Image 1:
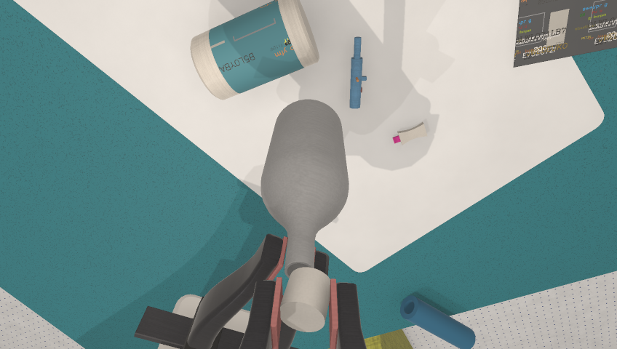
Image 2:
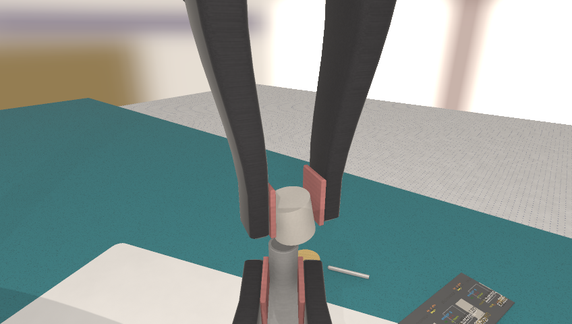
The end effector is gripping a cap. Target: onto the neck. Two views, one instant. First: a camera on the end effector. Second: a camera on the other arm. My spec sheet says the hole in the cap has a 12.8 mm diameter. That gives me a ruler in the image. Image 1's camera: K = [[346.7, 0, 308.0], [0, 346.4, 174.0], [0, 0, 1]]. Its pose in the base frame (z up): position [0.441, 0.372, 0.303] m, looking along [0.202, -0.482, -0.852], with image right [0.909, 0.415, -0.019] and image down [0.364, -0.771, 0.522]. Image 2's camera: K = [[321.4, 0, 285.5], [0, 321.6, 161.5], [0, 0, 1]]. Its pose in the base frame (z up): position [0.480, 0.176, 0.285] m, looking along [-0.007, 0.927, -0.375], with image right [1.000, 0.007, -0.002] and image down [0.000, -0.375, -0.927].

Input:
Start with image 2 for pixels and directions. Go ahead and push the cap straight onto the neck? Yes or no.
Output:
No. Tilt the cap's back end 10° right and 5° away from the camera, pivoting on its leading end. Shift the cap 4.3 mm left and 1.7 mm towards the camera. Then slide it straight on.
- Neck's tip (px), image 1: x=299, y=271
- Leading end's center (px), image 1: x=310, y=281
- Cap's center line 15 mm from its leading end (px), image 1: x=301, y=317
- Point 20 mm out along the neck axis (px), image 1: x=296, y=318
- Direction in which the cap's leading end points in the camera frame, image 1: [0.22, -0.54, 0.81]
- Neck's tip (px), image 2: x=283, y=243
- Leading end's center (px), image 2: x=294, y=231
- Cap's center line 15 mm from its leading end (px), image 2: x=288, y=199
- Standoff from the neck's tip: 4.4 mm
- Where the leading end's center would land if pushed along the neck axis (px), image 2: x=294, y=240
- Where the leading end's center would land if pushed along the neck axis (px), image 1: x=311, y=272
